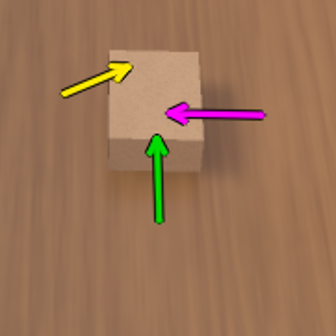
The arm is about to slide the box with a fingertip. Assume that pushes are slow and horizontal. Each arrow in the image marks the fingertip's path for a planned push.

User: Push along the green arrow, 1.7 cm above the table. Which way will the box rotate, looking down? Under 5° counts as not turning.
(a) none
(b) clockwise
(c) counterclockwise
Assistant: a
